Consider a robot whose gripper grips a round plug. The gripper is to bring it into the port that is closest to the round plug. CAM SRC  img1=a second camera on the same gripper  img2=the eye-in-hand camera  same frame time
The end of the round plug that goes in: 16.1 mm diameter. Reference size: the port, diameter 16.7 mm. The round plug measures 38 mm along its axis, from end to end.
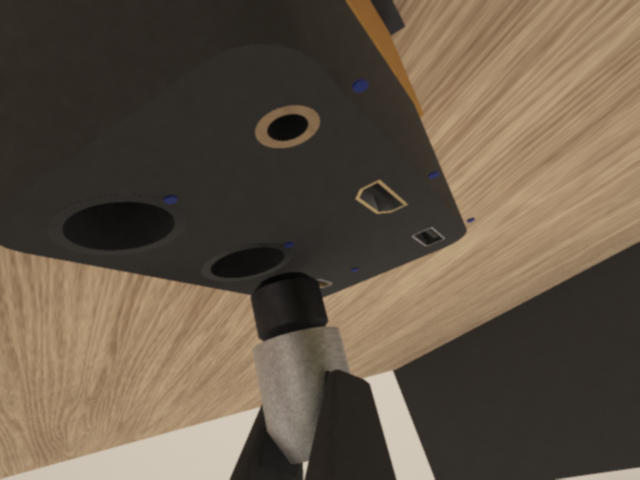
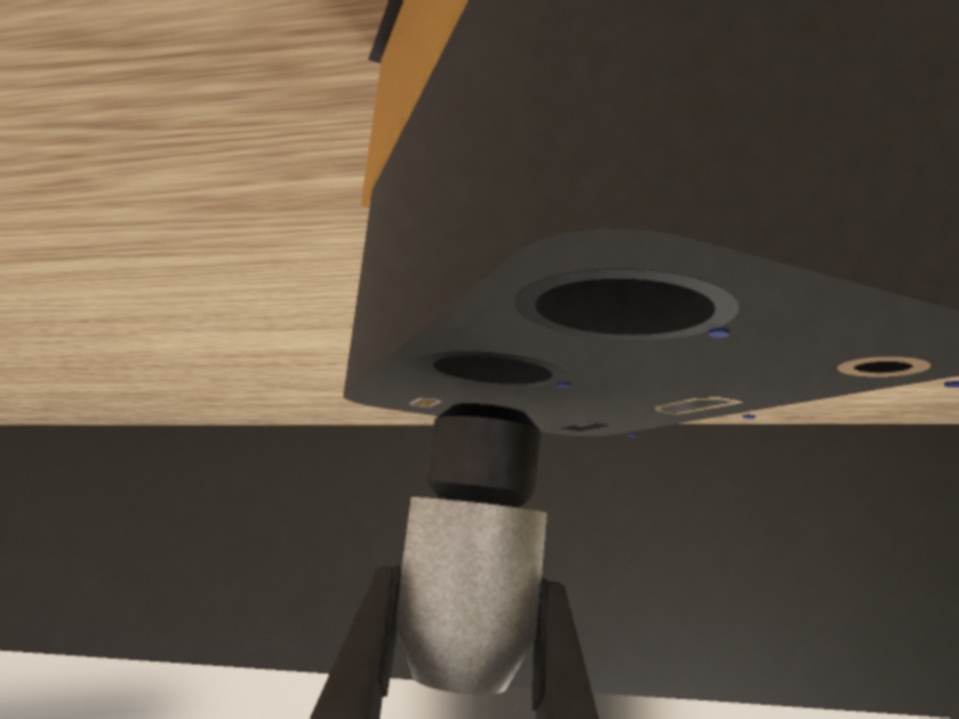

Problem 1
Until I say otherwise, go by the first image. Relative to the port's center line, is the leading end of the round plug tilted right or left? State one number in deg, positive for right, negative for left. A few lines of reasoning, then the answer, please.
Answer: Leading end at (282, 281)
30 mm back along its center line: (313, 415)
If it were straight, that would be at (314, 414)
The difference has a component of 1.5 px left
At about 4.82 px/mm, that's 1.5 / 4.82 = 0.3 mm
Its rear end leans asin(0.3 / 30) = 1° that way, so its leading end points right
Answer: 1
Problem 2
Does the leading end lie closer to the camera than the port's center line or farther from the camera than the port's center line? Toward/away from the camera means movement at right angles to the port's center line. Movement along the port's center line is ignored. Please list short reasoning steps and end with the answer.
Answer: The first image: leading end at (282, 281), port at (248, 263)
The second image: leading end at (489, 410), port at (492, 370)
Let g be the gap along the axis, d the offset away from the first image's camera, and s the offset to the right in the first image
s ≈ 6.7 mm
In the first image it looks 5.7 mm out along the axis: 0.93 g + 0.36 d - 0.01 s = 5.7
In the second image it looks 0.0 mm across the axis (right is positive): -0.8 d + 0.6 s = 0.0
Solving: g = 4.3 mm, d = 5.0 mm
Answer: farther
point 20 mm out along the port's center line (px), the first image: (266, 351)
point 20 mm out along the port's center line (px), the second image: (479, 517)
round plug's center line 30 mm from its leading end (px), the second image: (466, 621)
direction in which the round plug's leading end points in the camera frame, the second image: [0.11, -0.97, 0.23]
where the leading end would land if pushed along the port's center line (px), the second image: (491, 383)
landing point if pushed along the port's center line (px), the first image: (278, 264)
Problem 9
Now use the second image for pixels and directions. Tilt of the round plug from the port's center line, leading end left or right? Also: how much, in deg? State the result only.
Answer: right, 1°
